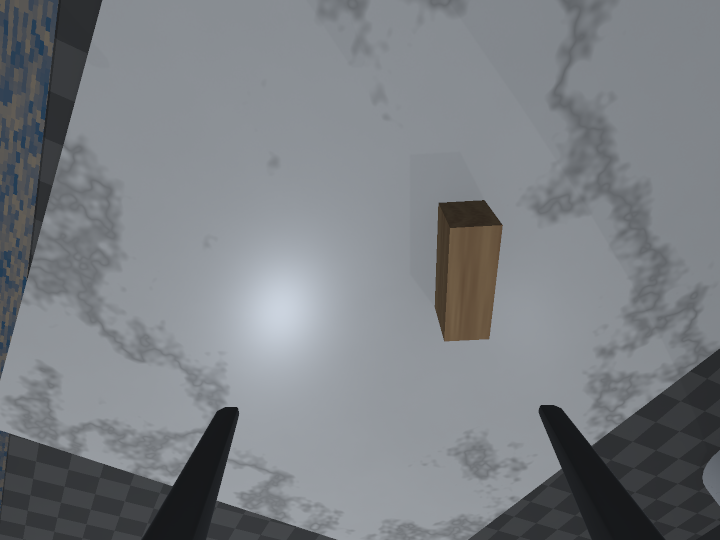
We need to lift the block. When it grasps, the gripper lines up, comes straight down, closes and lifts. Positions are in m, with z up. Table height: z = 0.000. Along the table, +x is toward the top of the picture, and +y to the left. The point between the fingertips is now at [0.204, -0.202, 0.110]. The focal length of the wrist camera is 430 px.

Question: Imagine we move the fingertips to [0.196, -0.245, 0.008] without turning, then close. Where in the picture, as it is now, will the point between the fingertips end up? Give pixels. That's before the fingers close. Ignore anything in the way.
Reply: [457, 268]

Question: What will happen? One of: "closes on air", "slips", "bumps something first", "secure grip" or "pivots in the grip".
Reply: secure grip

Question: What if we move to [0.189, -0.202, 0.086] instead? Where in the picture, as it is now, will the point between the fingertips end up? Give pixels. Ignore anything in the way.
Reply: [383, 387]

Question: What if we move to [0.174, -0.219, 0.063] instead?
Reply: [418, 374]

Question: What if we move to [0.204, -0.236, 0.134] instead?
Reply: [523, 479]

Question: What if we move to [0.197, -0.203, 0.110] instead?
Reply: [393, 424]

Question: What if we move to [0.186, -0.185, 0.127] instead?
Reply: [334, 498]

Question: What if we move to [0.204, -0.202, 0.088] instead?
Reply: [385, 362]

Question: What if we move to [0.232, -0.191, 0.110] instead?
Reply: [356, 340]
